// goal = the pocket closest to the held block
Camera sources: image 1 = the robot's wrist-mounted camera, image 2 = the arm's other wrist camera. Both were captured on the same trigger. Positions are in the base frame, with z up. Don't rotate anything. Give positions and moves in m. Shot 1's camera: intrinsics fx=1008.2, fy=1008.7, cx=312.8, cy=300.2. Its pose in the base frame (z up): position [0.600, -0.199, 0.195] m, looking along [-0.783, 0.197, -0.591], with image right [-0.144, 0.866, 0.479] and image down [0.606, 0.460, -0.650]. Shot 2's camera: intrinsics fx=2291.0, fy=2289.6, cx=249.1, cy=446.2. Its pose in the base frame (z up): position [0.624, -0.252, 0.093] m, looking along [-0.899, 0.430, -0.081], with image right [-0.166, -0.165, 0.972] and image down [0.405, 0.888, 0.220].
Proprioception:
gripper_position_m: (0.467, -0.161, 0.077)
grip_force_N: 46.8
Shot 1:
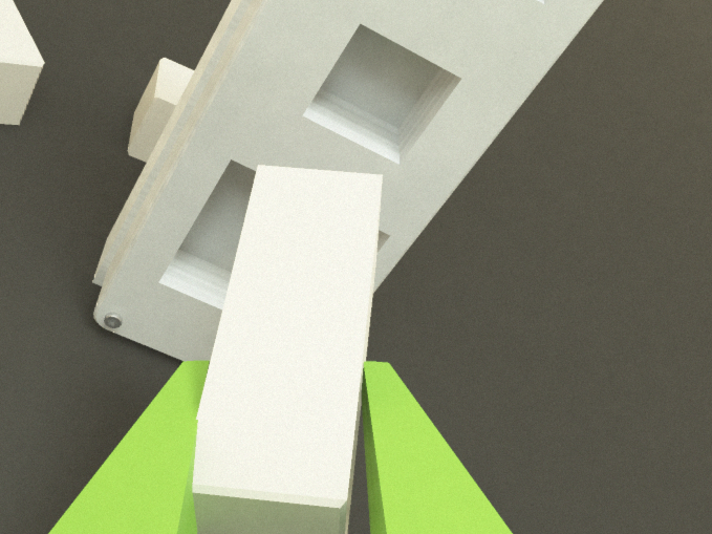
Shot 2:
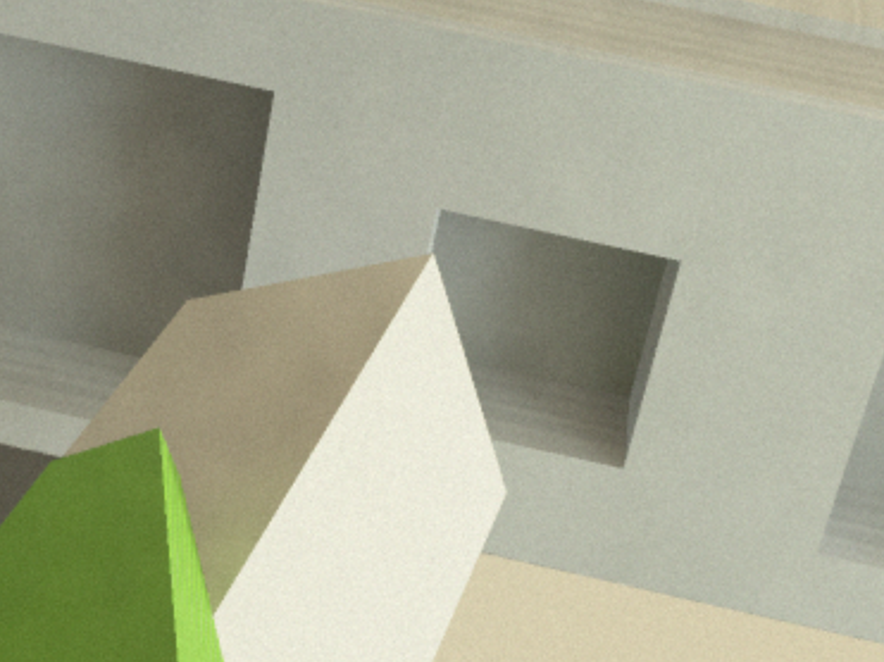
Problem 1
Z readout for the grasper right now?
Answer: 0.077 m

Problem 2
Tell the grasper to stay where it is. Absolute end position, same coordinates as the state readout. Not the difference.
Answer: (0.467, -0.161, 0.077)
